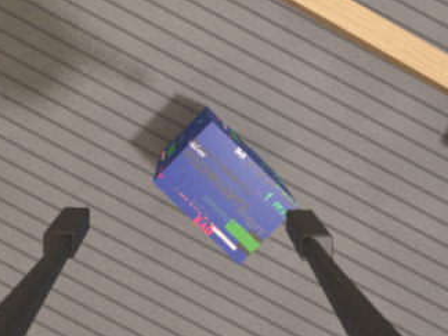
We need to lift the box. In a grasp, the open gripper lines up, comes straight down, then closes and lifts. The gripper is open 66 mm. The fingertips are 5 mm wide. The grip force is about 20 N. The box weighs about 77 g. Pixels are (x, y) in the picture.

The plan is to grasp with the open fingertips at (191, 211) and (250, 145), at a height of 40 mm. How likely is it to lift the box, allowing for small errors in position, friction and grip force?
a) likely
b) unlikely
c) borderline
a
